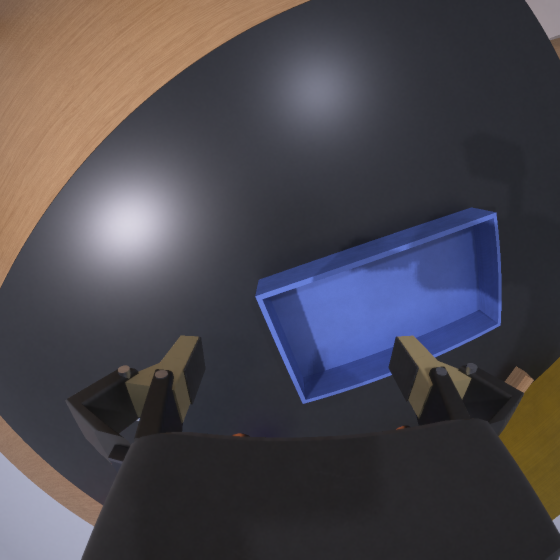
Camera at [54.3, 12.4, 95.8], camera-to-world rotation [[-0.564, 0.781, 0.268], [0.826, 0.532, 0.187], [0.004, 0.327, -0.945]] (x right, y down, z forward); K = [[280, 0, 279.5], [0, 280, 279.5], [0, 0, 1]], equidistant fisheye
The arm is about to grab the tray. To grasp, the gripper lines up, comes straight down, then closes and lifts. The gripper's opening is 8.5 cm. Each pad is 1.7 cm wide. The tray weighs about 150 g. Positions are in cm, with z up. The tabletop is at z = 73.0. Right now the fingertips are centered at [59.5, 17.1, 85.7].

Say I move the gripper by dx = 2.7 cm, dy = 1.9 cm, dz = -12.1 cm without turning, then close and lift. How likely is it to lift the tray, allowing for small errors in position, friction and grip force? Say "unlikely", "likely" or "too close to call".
likely

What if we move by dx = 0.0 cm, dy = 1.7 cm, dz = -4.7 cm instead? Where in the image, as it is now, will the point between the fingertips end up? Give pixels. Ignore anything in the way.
[316, 323]

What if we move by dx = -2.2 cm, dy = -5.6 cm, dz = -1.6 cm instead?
[220, 234]
